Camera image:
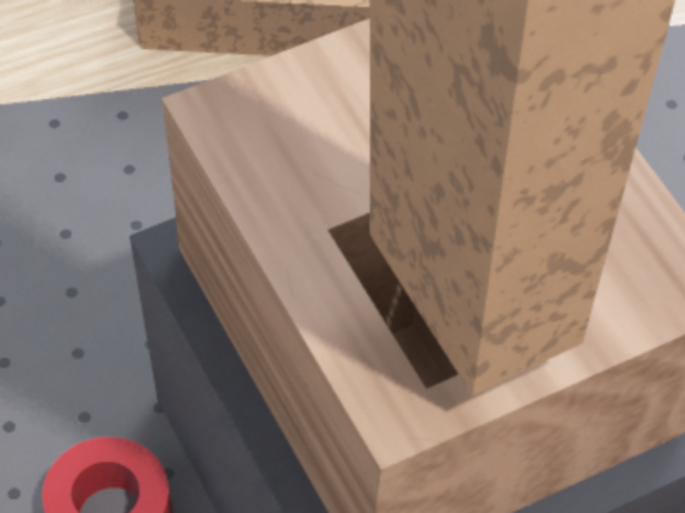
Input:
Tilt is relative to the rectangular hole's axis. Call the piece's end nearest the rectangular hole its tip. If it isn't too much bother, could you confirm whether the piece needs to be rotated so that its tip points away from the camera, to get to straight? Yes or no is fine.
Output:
No

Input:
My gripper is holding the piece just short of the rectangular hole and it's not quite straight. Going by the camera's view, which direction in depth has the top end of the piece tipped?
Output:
Toward the camera

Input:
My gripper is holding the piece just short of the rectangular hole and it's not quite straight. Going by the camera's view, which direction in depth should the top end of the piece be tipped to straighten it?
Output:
Away from the camera

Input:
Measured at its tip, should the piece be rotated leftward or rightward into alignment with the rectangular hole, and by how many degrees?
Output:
Leftward, 2.9°

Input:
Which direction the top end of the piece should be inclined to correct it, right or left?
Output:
It should be inclined to the right.

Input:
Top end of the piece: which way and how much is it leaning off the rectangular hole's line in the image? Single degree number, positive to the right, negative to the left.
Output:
-2.9°

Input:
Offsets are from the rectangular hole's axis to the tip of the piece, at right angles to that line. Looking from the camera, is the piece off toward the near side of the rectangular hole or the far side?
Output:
Near side

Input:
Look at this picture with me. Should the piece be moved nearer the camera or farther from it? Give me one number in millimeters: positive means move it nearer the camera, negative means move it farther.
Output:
-6 mm

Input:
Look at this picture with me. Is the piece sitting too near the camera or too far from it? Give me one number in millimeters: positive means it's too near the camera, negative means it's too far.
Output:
+6 mm

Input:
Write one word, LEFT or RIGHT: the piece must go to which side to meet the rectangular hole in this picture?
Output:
LEFT

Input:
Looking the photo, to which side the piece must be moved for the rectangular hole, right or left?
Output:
Left
